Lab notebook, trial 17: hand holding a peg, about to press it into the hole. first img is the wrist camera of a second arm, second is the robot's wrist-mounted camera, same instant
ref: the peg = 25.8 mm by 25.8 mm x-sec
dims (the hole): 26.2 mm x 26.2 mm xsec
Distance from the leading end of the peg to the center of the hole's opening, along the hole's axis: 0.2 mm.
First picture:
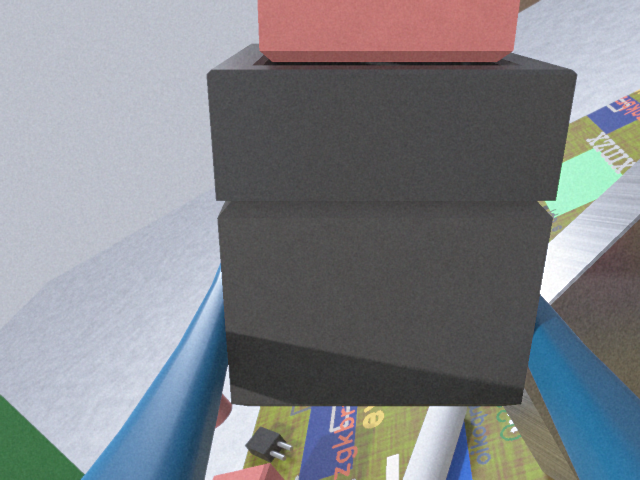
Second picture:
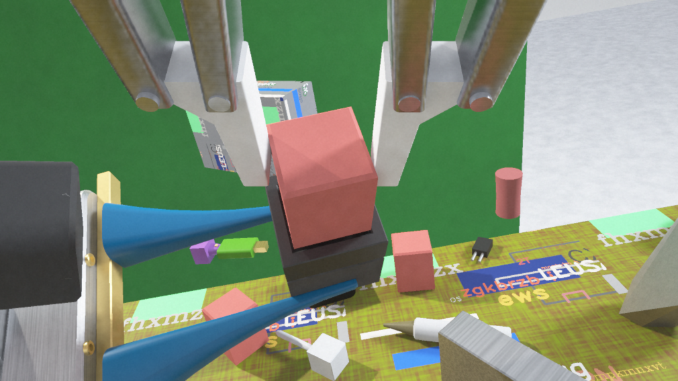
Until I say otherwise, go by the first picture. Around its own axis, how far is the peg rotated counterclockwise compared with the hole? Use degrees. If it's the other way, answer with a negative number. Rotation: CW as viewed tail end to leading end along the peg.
0
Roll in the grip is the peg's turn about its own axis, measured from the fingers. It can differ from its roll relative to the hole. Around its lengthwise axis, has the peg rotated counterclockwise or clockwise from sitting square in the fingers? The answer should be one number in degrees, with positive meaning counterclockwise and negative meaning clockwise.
15
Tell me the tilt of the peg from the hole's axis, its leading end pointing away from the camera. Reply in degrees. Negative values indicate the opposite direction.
0
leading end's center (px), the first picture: (374, 52)
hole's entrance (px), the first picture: (375, 53)
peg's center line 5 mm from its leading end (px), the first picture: (376, 8)
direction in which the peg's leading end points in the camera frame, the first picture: [0.00, 0.92, 0.39]
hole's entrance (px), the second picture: (323, 207)
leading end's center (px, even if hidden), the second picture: (323, 207)
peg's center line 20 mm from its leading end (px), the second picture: (321, 175)
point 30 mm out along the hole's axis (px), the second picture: (320, 157)
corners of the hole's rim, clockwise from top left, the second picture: (277, 185), (349, 168), (371, 232), (293, 251)
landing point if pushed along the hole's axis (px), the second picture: (323, 207)
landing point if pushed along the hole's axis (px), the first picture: (374, 53)
